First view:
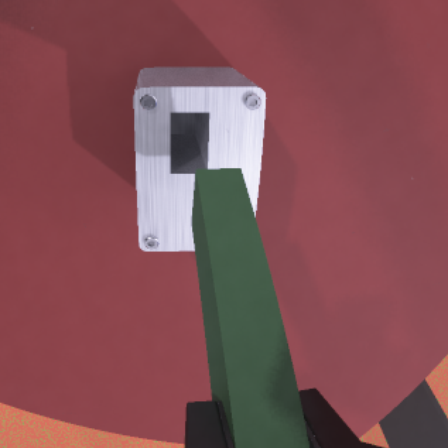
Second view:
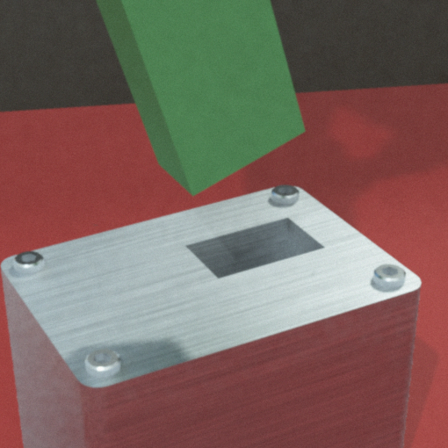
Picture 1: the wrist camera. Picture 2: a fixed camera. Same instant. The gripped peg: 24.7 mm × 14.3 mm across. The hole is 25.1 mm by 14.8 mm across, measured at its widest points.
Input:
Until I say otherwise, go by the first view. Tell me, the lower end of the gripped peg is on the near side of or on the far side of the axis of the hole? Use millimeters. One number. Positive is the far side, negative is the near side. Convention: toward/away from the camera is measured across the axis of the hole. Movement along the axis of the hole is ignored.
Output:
10
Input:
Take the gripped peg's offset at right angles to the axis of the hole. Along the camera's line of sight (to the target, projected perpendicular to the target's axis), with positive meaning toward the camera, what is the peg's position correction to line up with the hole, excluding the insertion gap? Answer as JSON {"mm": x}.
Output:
{"mm": 10}
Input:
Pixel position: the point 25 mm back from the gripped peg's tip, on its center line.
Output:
(226, 257)
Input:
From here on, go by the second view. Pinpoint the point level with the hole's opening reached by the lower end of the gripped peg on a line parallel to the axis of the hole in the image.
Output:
(230, 271)
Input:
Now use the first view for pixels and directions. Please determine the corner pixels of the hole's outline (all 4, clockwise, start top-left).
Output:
(170, 112), (209, 112), (207, 173), (170, 173)
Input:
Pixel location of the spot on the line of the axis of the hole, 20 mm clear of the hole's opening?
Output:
(195, 163)
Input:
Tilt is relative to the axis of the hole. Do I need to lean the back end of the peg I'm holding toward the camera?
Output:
Yes.
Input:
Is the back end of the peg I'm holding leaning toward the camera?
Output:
No.
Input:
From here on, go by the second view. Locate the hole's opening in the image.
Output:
(254, 246)
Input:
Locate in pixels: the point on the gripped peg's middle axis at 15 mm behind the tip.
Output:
(209, 82)
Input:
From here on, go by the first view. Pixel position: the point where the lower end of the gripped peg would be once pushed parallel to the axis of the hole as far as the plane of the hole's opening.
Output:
(204, 165)
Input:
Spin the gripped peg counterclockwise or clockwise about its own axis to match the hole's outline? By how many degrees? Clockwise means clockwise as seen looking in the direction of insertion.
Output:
0°
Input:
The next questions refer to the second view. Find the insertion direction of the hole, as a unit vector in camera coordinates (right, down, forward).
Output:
[0.05, 0.85, 0.52]
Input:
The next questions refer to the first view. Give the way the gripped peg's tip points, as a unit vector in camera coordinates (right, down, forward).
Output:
[-0.03, -0.62, 0.78]
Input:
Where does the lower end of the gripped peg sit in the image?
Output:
(214, 196)
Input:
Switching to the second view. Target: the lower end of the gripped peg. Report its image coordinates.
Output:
(230, 148)
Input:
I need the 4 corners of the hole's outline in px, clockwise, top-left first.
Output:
(184, 245), (288, 217), (325, 247), (218, 278)
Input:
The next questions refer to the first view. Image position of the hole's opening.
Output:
(189, 143)
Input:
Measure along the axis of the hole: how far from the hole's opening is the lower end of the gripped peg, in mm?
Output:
27 mm
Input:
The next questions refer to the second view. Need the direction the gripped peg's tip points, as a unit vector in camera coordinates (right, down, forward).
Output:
[0.31, 0.73, 0.61]
